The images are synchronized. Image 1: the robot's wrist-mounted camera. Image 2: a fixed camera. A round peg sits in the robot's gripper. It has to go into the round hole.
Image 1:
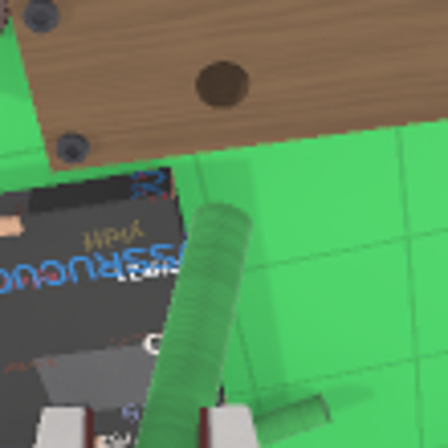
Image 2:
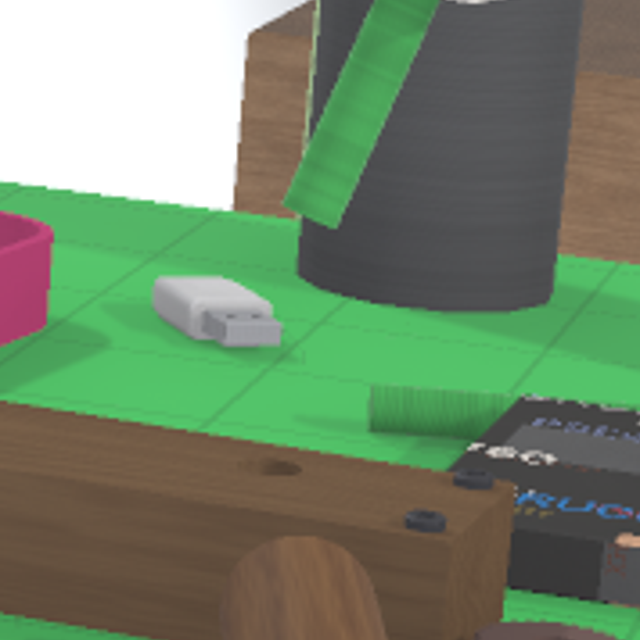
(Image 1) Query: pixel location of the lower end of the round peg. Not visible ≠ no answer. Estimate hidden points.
(222, 220)
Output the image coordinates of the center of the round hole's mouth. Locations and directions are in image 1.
(222, 85)
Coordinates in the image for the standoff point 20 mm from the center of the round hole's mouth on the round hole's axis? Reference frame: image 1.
(230, 146)
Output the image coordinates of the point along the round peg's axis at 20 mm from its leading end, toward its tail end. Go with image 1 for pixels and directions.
(195, 337)
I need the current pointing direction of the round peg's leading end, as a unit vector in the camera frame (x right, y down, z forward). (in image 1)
[0.17, -0.74, 0.66]
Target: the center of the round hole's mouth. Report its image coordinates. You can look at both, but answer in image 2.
(270, 467)
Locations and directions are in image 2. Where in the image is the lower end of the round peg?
(308, 217)
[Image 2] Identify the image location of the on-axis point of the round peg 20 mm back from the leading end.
(363, 96)
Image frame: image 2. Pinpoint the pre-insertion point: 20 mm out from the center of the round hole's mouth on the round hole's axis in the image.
(281, 341)
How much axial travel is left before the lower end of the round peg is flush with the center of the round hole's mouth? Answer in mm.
39.9 mm
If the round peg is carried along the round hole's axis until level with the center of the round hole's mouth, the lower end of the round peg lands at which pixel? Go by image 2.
(285, 471)
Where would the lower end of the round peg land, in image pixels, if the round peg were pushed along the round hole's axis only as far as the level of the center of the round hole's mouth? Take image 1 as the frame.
(207, 84)
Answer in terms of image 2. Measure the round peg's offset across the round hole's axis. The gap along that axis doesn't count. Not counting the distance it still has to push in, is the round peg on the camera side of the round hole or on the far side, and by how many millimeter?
On the camera side, 1.4 mm.
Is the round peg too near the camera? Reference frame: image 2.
Yes
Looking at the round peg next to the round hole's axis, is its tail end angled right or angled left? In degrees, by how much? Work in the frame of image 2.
19° right
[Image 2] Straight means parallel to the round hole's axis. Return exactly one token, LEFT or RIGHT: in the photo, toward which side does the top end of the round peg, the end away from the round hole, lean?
RIGHT
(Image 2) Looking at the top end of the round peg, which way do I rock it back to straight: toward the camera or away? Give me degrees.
Toward the camera, 9°
